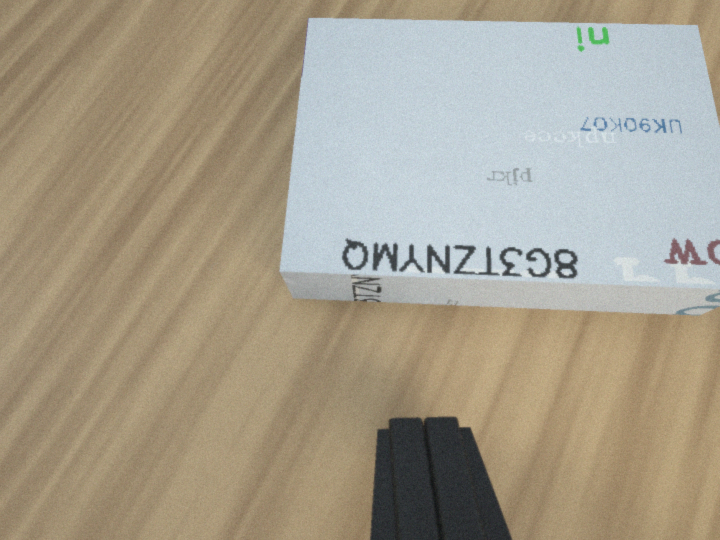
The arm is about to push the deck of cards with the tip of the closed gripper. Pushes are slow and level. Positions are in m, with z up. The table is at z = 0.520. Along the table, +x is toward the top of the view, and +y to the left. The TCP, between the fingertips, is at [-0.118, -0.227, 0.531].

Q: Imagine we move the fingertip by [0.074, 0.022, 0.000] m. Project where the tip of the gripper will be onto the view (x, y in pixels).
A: [322, 140]

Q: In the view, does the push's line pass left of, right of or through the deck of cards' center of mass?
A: Left of it

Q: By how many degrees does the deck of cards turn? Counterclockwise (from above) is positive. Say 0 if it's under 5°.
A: -37
